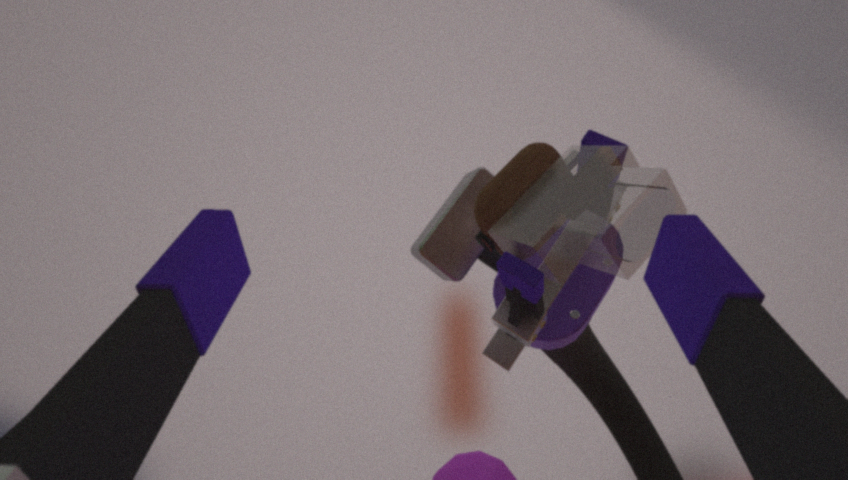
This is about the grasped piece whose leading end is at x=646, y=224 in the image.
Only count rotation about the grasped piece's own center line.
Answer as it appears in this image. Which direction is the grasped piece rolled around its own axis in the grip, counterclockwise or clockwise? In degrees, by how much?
clockwise, 7°
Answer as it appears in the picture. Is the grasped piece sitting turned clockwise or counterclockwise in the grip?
clockwise
